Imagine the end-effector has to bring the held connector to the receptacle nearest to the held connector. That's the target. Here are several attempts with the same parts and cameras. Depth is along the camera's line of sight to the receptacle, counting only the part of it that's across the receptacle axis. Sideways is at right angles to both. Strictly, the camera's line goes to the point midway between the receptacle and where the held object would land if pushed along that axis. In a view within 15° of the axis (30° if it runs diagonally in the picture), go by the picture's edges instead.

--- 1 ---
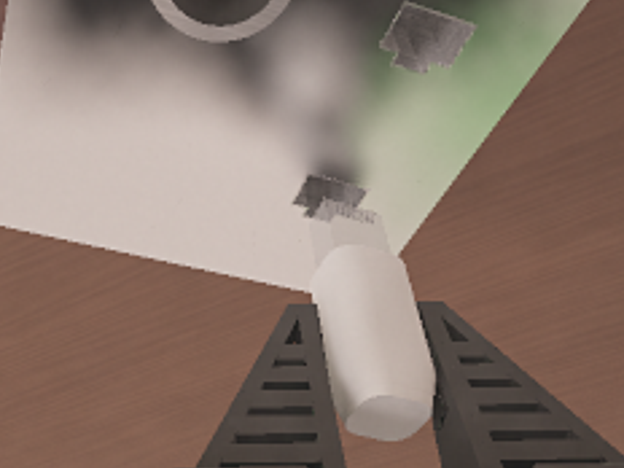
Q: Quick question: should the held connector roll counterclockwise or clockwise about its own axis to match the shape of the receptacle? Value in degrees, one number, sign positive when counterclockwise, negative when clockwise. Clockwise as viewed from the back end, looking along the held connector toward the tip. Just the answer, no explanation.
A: +1
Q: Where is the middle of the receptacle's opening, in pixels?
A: [329, 196]

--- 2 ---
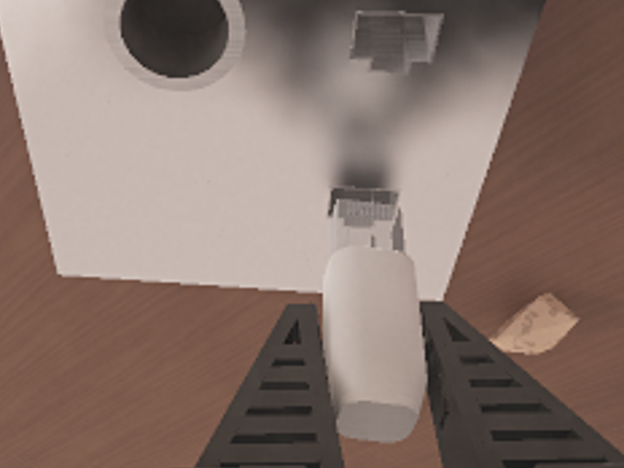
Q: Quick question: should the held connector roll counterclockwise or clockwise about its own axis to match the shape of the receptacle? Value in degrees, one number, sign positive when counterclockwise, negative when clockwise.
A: +4
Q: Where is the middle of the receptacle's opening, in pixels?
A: [362, 204]

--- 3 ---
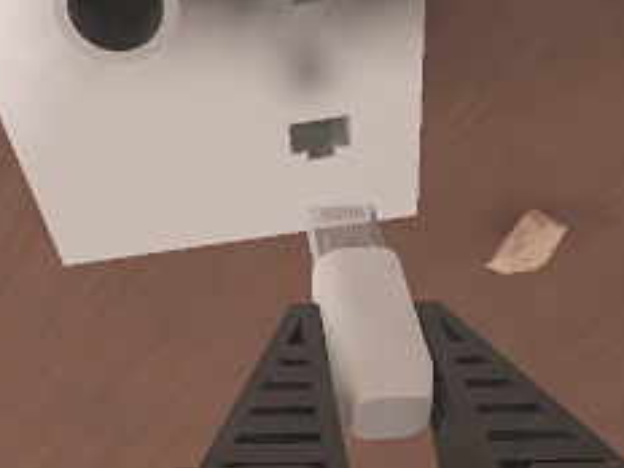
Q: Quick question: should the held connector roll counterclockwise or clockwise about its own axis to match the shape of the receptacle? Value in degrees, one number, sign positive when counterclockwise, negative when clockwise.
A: +7
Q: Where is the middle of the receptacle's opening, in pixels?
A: [319, 134]

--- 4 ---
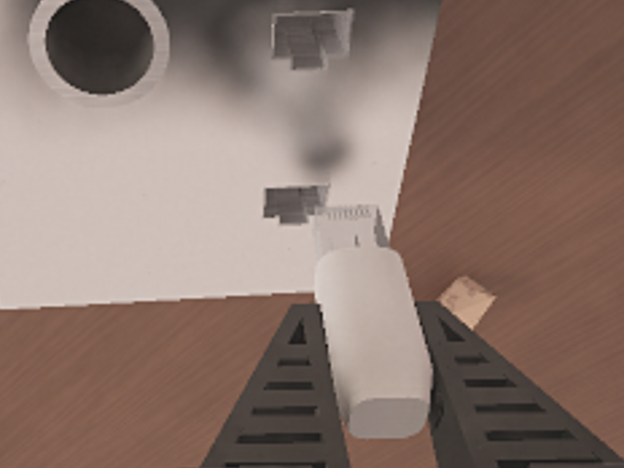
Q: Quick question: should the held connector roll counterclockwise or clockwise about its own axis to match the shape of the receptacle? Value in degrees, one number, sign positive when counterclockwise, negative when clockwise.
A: -1
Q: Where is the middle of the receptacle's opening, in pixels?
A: [295, 201]

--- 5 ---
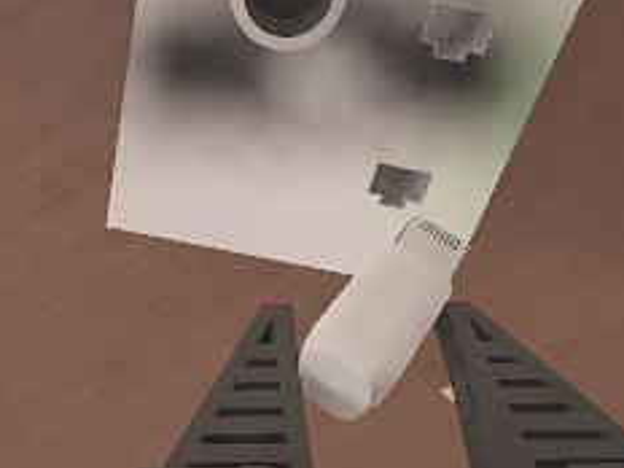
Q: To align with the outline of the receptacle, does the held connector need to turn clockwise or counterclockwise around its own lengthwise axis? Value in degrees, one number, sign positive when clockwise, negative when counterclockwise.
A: -7
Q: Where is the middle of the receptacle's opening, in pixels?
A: [399, 183]

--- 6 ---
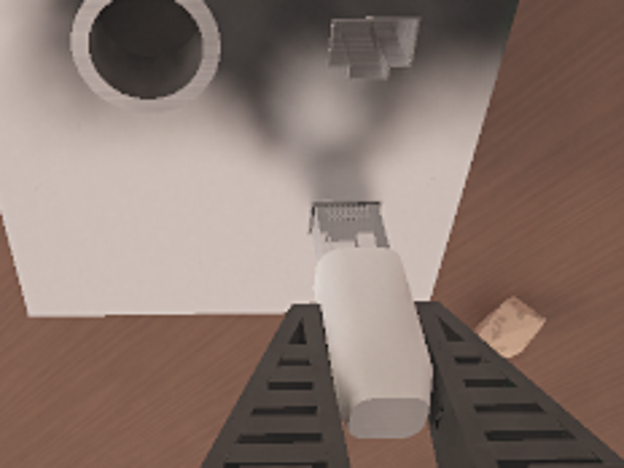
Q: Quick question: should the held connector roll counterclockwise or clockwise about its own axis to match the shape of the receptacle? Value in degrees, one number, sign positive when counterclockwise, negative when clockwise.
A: 0
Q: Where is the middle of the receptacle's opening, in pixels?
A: [344, 217]

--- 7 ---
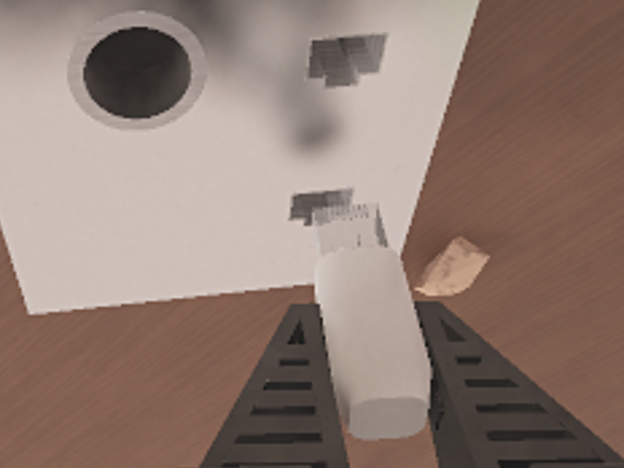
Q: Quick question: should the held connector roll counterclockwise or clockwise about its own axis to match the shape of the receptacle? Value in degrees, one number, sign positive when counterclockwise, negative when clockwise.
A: -6
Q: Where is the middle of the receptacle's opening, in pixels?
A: [320, 204]

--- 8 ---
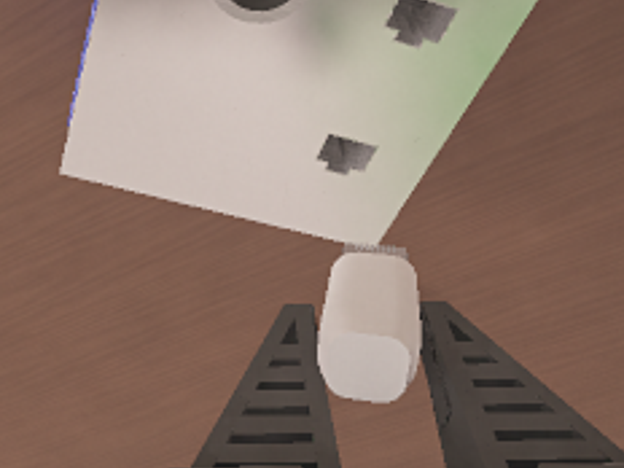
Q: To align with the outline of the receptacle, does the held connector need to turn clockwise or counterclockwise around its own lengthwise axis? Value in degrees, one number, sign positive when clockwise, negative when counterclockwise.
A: +19
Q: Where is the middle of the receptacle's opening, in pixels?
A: [346, 153]
